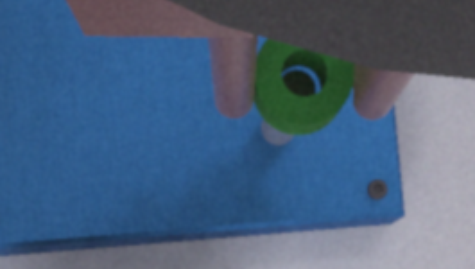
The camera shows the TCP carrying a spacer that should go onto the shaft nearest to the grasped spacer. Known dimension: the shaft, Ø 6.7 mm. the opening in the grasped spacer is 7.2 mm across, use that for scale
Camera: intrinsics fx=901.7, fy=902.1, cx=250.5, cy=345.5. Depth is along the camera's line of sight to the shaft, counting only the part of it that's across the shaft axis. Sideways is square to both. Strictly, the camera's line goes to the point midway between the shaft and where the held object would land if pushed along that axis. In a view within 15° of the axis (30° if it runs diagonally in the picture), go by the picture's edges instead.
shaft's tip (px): (296, 89)
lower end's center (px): (298, 88)
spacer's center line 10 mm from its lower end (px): (303, 74)
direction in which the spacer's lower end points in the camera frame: [-0.03, -0.07, 1.00]
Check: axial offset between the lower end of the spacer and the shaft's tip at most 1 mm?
yes
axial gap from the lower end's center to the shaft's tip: 0.9 mm
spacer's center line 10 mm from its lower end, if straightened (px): (307, 69)
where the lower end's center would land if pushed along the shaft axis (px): (297, 90)
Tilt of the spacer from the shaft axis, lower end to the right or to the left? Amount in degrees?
1° right
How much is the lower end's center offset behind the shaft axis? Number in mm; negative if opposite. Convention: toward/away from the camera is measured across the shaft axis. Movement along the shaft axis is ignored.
-0.1
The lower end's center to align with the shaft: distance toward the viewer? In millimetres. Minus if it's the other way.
-0.1
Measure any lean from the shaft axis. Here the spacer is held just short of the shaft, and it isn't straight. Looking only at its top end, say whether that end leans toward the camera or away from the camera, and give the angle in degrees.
Toward the camera, 6°
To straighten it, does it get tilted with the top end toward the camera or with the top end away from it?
Top away
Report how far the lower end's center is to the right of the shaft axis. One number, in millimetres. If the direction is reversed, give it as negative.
0.2
